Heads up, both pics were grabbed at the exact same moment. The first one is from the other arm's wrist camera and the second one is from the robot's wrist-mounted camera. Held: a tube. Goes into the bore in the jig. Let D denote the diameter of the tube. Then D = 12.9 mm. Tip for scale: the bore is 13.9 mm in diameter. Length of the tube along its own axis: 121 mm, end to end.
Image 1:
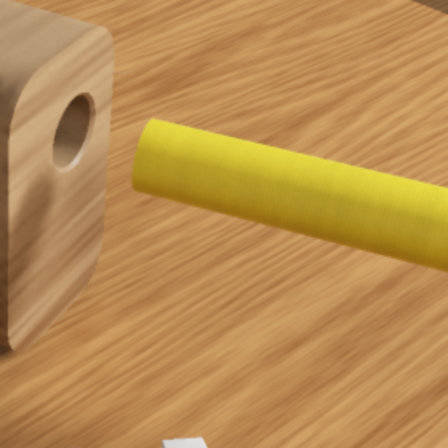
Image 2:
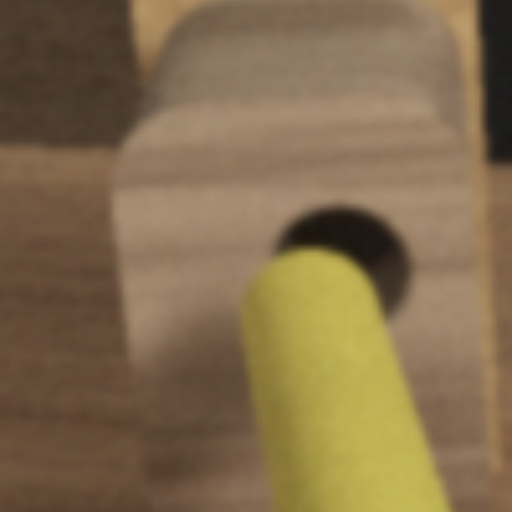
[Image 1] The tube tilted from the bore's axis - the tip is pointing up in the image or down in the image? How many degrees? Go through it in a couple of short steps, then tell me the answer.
Tip at [145, 155]
50 mm back along its center line: [444, 229]
If it were straight, that would be at [434, 252]
The difference has a component of 25.3 px up in the image
At about 6.48 px/mm, that's 25.3 / 6.48 = 3.9 mm
Its back end leans asin(3.9 / 50) = 4° that way, so its tip points down in the image
Final answer: Down, 4°

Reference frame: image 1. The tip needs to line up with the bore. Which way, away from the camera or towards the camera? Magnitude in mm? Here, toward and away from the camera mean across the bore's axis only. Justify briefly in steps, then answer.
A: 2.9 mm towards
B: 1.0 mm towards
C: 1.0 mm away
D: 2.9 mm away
Image 1: tip at [145, 155], bore at [74, 132]
Image 2: tip at [308, 316], bore at [339, 275]
Let g be the gap along the axis, d the offset away from image 1's camera, and s the offset downward in image 1
s ≈ -0.2 mm
In image 1 it looks 12.8 mm out along the axis: 0.91 g + 0.42 d = 12.8
In image 2 it looks -2.5 mm across the axis (right is positive): 0.9 d - 0.44 s = -2.5
Solving: g = 15.4 mm, d = -2.9 mm
Final answer: D

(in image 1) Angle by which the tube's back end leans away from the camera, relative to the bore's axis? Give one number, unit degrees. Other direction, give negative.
6

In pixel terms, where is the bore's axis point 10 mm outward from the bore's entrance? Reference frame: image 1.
[123, 149]

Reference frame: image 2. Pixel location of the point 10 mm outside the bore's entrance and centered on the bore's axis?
[336, 311]

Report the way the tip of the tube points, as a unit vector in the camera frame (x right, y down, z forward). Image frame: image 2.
[-0.19, -0.39, 0.90]

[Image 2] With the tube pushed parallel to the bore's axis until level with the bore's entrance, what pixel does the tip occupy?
[315, 260]

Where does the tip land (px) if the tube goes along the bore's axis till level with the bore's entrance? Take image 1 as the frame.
[68, 129]

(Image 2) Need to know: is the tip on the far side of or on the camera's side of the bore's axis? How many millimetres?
Camera's side, 1.4 mm

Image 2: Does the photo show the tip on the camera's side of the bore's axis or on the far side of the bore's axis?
Camera's side

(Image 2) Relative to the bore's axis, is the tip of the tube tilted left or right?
Left

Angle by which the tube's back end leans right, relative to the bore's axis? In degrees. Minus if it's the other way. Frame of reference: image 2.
7
